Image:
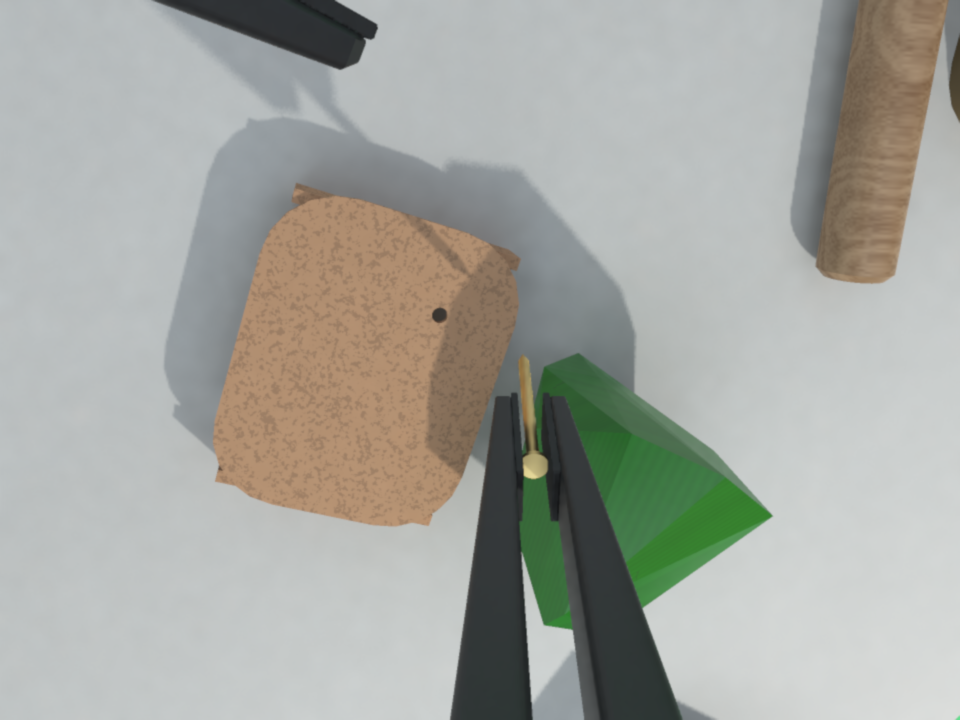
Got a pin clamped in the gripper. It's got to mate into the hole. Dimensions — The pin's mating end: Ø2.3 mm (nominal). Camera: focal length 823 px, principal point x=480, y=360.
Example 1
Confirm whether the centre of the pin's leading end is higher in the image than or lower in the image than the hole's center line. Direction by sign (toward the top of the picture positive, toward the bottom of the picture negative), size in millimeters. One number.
-6.1
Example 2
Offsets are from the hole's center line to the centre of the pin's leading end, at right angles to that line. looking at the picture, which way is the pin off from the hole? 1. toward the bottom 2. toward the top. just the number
1
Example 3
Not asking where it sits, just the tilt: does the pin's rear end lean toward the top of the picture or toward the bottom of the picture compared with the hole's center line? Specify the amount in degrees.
10 degrees down
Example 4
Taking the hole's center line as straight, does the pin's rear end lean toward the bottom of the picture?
Yes
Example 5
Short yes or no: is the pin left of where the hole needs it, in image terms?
No
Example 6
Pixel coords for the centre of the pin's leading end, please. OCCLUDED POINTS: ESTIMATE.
x=522, y=354
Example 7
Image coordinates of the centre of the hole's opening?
x=439, y=315
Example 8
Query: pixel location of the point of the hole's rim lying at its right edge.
x=447, y=315
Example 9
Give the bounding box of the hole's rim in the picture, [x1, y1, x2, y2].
[431, 307, 447, 323]
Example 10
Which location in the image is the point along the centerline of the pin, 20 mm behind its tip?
x=527, y=401
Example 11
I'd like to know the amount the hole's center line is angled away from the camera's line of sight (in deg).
17
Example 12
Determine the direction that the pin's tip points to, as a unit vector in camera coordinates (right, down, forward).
[0.00, -0.46, 0.89]
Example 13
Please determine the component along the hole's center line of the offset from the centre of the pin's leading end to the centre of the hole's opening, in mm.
13.8
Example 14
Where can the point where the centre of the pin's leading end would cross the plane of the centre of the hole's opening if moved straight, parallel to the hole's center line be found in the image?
x=508, y=337
